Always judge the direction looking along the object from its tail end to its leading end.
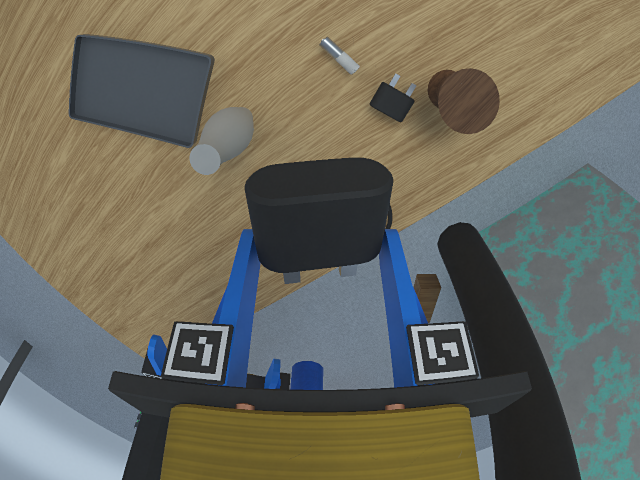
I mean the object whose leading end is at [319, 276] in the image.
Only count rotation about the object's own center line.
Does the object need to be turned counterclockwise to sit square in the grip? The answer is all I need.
no
